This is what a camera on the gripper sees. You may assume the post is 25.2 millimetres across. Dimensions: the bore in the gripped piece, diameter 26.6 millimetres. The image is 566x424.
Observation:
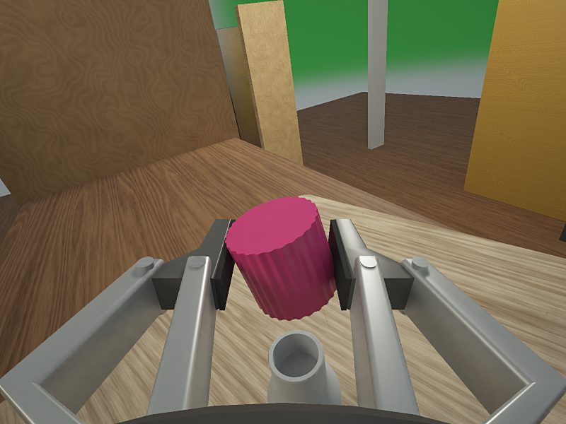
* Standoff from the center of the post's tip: 39.1 mm
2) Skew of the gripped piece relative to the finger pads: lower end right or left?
Right
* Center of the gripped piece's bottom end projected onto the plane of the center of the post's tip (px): (307, 347)
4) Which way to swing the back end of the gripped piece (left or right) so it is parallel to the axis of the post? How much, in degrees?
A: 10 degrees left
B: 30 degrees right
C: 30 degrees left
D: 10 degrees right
D
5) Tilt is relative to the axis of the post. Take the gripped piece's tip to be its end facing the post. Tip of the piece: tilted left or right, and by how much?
Right by 10°
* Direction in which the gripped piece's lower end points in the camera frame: [0.32, 0.82, 0.47]
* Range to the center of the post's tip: 14.2 cm
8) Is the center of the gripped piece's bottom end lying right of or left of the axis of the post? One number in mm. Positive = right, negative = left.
5.9
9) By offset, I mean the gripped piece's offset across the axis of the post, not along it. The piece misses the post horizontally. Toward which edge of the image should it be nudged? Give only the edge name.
left
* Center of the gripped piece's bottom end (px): (296, 284)
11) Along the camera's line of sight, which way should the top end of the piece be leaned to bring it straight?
Toward the camera
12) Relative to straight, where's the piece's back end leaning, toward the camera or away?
It's leaning away from the camera.
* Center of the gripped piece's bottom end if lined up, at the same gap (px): (282, 291)
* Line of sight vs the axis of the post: 34 degrees
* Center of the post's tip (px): (295, 353)
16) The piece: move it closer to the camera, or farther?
Closer
